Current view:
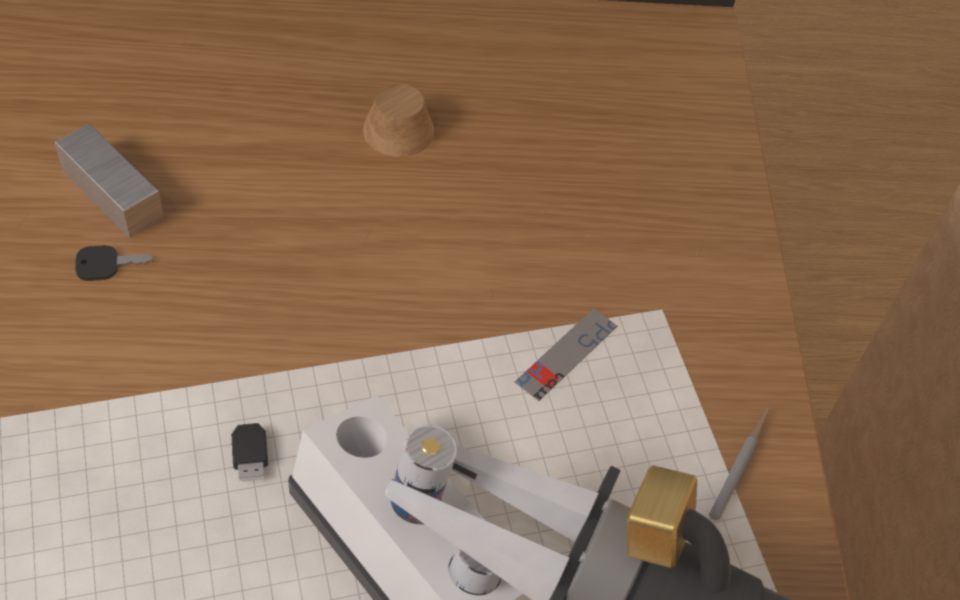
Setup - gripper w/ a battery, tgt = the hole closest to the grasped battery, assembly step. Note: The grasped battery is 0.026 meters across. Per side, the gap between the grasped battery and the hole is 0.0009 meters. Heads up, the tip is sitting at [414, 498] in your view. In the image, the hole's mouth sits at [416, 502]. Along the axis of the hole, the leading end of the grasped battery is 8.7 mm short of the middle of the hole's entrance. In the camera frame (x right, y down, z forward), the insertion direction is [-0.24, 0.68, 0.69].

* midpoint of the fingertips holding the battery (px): [402, 463]
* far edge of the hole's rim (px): [423, 481]
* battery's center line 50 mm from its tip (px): [430, 447]
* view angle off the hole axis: 37 degrees
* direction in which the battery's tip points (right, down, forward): [-0.19, 0.62, 0.76]
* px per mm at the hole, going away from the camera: 1.6
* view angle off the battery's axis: 31 degrees
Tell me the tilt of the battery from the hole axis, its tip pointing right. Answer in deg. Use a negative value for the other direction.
1
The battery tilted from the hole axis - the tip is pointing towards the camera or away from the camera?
away
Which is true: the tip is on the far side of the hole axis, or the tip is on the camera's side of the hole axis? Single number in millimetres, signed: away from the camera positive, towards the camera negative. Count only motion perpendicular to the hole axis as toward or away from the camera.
-5
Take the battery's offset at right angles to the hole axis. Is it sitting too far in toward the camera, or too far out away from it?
Too far in toward the camera
